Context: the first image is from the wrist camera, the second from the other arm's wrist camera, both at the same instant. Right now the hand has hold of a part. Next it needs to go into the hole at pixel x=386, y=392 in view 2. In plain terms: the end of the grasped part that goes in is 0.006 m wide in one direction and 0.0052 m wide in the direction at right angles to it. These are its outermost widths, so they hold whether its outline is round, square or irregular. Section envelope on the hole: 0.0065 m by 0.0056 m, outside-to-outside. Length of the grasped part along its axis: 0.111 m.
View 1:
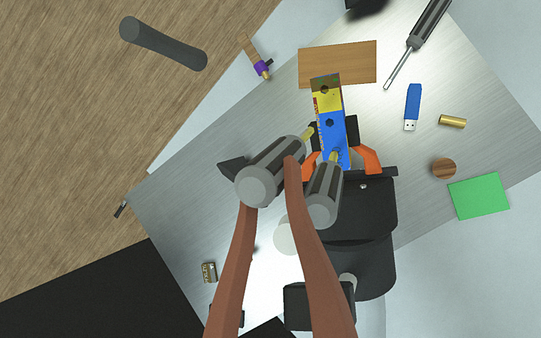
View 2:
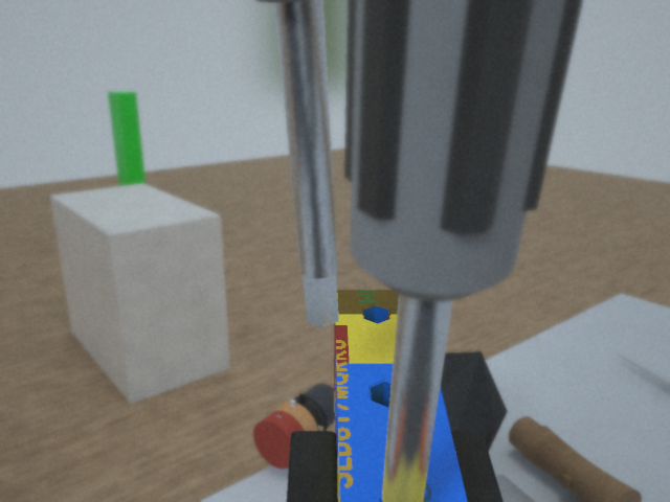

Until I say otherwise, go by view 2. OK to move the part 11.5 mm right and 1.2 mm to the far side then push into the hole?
Not yet. Tilt the part's rear end 3 degrees right, pivoting on its tip. Then make that move, and guide it straight in.
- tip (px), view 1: (310, 130)
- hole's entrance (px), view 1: (329, 122)
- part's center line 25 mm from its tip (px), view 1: (302, 138)
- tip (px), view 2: (323, 318)
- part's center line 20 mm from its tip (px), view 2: (314, 211)
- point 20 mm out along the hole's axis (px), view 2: (393, 305)
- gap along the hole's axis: 17.5 mm
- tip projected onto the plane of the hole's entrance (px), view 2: (323, 393)
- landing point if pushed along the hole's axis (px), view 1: (313, 125)

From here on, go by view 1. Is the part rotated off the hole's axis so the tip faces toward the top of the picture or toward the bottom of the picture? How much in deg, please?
1 degree up
